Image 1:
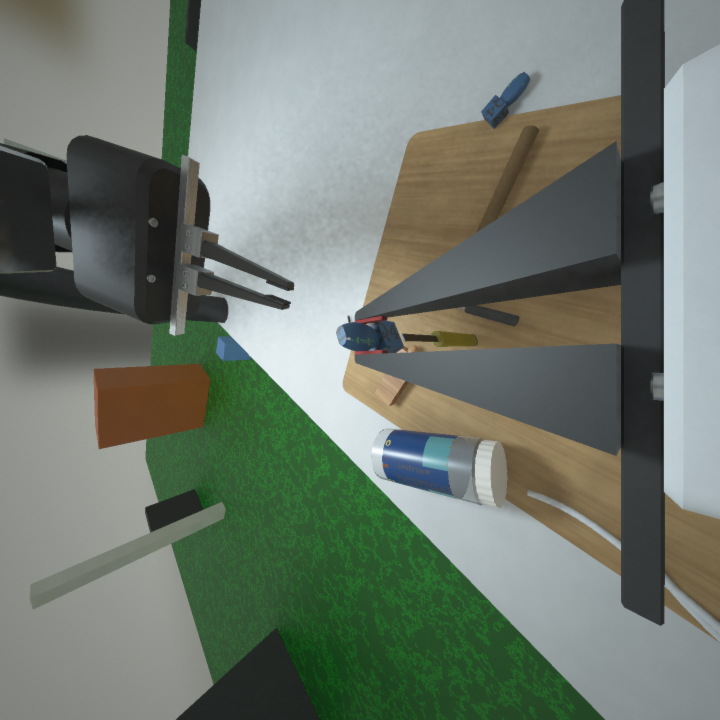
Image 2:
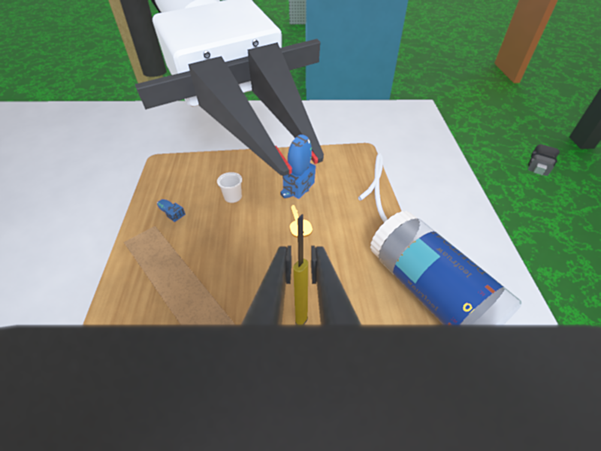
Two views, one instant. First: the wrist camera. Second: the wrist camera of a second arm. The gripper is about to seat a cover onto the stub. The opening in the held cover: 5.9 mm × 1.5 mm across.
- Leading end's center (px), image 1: (391, 339)
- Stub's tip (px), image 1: (402, 337)
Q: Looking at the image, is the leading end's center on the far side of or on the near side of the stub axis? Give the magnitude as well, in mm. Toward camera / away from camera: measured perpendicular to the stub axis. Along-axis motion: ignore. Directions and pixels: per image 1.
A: Near side, 5 mm
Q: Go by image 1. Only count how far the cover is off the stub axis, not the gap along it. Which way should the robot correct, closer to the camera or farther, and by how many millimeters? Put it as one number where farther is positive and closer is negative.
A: +5 mm
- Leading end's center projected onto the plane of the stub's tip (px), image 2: (299, 210)
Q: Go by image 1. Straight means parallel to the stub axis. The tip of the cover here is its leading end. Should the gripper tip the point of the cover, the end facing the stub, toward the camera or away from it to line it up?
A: Away from it
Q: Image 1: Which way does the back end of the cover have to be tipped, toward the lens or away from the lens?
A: Toward the lens
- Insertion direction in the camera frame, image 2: [0.01, 0.70, 0.72]
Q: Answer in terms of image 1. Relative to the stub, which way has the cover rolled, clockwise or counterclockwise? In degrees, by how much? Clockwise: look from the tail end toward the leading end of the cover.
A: Counterclockwise, 1 degree
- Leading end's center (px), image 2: (298, 186)
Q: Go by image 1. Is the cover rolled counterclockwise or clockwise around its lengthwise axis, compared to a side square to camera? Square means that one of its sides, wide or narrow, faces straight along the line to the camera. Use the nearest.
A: Counterclockwise
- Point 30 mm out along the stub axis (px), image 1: (374, 336)
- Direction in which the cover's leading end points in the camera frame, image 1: [0.77, 0.00, 0.63]
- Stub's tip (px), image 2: (300, 216)
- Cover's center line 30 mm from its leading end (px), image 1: (350, 336)
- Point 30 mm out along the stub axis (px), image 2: (299, 179)
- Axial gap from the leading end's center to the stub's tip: 20 mm
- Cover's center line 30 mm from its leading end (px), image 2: (299, 149)
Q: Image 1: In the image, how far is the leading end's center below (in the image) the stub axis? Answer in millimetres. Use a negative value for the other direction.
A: 2
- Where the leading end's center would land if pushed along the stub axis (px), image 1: (410, 340)
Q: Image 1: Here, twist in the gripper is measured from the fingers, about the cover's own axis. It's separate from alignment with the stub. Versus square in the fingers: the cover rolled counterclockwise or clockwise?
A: Counterclockwise
